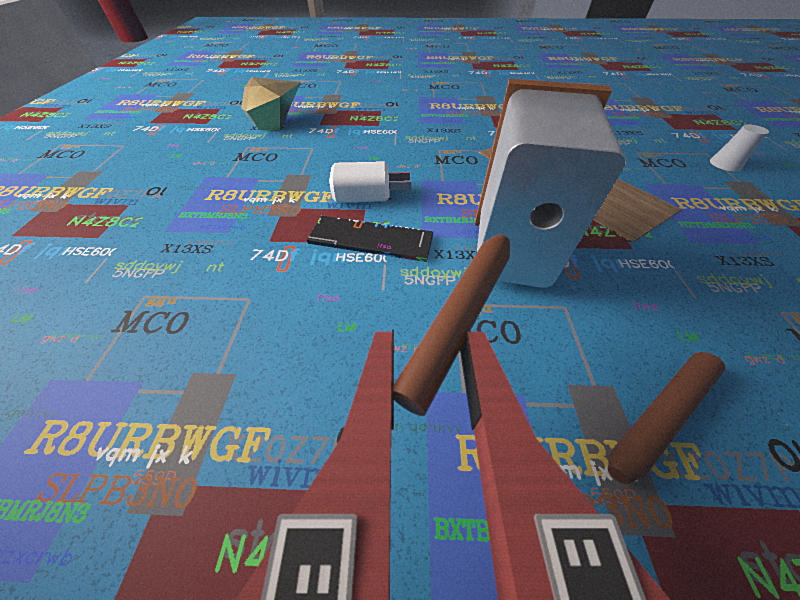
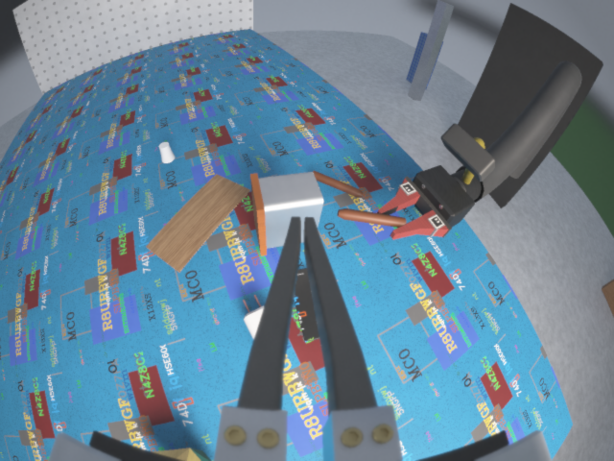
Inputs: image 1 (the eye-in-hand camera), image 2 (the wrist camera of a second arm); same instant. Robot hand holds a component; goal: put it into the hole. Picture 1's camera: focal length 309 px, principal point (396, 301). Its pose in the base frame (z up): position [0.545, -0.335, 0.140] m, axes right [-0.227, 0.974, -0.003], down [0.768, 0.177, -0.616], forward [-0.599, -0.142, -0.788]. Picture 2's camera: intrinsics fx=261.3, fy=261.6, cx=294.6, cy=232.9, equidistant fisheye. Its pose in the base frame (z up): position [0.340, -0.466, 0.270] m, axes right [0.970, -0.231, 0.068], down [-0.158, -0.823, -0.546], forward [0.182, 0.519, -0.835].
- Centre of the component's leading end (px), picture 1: (501, 241)
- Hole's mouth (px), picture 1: (546, 216)
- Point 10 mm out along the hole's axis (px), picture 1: (547, 230)
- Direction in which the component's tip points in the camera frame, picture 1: [0.52, -0.70, 0.49]
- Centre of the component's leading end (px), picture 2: (338, 212)
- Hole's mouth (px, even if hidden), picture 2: (313, 202)
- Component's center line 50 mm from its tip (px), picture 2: (381, 219)
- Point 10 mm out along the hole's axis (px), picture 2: (322, 200)
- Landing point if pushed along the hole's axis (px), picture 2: (318, 215)
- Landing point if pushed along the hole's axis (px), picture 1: (502, 210)
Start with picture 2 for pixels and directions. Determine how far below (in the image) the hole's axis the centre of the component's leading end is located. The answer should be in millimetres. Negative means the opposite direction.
15.4
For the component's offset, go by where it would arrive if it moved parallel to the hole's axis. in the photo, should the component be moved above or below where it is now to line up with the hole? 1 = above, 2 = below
1
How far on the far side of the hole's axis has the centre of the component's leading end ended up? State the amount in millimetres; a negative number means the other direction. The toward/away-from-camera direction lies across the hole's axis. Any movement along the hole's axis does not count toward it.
-11.9
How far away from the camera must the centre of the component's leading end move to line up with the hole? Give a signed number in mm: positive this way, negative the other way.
11.9
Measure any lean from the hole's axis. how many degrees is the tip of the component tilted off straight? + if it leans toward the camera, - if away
-9°
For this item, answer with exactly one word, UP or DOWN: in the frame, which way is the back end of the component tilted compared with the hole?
DOWN
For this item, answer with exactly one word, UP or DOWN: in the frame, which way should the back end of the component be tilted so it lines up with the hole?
UP
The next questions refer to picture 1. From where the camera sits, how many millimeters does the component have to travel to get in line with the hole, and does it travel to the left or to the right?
18.3 mm, to the right
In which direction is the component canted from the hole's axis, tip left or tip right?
Right
